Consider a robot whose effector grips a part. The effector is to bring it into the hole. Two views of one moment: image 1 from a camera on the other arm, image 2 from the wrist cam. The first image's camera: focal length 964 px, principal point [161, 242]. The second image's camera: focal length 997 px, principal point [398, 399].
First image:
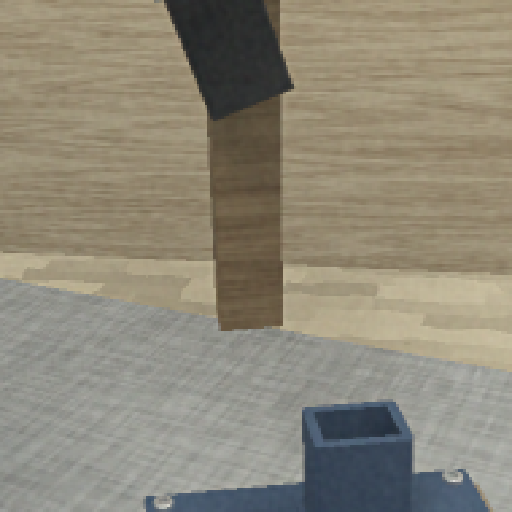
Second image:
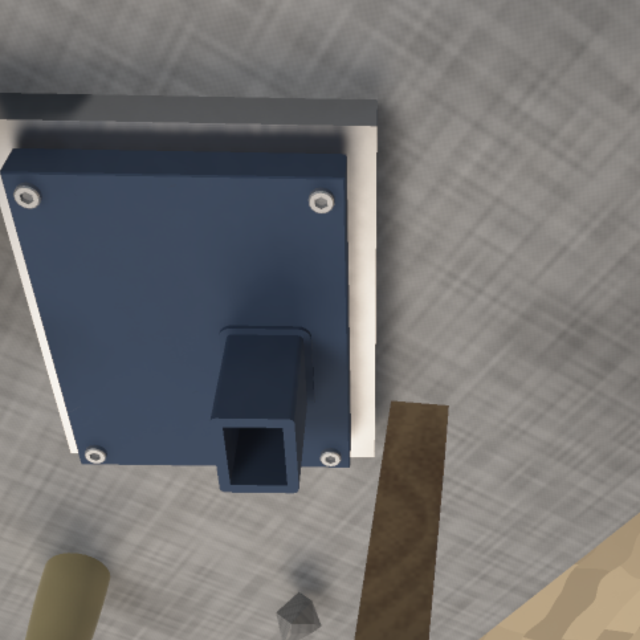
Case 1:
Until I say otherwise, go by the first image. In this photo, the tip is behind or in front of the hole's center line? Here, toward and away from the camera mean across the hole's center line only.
Behind

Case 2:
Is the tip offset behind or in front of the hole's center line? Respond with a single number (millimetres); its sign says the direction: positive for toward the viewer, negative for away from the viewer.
-34.0

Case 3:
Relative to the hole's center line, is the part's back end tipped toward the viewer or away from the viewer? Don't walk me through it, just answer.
Toward

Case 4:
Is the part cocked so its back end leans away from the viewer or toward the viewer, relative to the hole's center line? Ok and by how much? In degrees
5.7° toward

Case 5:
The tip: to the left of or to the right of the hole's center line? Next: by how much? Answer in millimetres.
29.2 mm left

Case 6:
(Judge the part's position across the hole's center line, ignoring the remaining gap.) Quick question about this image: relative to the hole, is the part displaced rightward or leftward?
It's displaced leftward.

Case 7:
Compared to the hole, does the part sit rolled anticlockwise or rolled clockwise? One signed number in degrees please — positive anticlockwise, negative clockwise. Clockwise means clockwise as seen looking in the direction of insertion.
0.0

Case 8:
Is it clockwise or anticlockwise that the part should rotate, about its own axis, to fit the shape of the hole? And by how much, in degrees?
0.0°
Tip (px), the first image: [248, 318]
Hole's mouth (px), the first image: [356, 423]
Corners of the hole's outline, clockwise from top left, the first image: [313, 412], [386, 405], [401, 434], [324, 441]
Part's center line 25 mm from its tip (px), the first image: [246, 243]
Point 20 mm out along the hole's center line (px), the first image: [356, 356]
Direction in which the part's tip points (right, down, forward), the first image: [0.06, 0.89, 0.46]
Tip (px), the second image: [418, 433]
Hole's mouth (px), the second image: [255, 457]
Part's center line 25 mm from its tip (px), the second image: [408, 521]
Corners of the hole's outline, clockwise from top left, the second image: [222, 427], [282, 427], [287, 485], [230, 484]
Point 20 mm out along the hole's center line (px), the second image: [246, 520]
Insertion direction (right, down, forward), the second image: [0.00, -0.68, 0.74]
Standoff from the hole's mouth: 14.4 mm
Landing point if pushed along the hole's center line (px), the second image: [417, 389]
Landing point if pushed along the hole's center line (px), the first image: [250, 361]
